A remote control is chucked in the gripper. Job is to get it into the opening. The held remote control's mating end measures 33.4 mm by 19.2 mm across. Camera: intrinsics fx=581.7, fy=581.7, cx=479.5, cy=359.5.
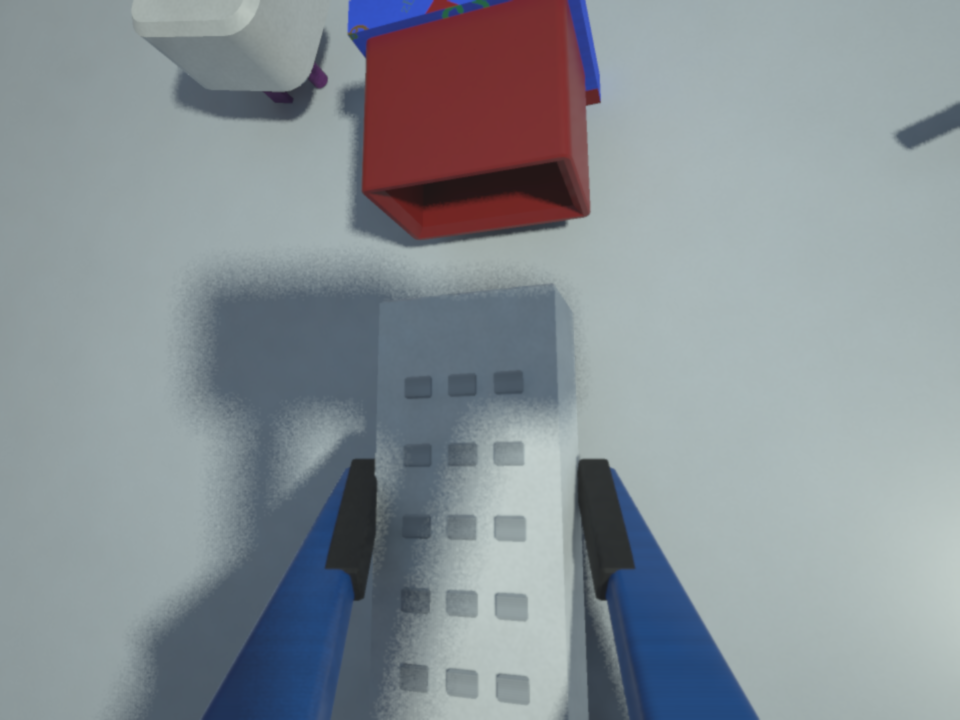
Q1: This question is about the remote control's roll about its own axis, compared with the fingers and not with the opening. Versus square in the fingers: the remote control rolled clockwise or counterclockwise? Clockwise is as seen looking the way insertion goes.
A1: Counterclockwise

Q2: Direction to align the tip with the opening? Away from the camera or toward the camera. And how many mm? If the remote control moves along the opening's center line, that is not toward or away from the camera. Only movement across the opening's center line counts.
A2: Toward, 0.2 mm

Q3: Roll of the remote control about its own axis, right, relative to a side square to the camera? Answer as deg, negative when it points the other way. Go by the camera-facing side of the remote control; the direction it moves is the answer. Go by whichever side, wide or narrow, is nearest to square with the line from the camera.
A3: -18

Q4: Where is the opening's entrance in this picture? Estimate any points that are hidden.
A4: (480, 204)

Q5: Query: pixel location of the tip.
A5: (479, 305)

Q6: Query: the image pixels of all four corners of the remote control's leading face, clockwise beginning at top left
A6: (383, 301), (552, 283), (570, 309), (422, 323)

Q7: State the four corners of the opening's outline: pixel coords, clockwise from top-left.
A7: (380, 195), (555, 166), (574, 213), (422, 234)

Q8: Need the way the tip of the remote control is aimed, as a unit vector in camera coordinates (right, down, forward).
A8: [-0.01, -0.98, 0.18]

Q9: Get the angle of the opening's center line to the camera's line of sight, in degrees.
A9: 64 degrees

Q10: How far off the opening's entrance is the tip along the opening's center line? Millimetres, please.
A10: 21.0 mm

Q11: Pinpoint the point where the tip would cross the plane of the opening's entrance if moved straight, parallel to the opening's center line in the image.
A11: (478, 205)

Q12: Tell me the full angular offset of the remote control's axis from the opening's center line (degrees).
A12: 0 degrees
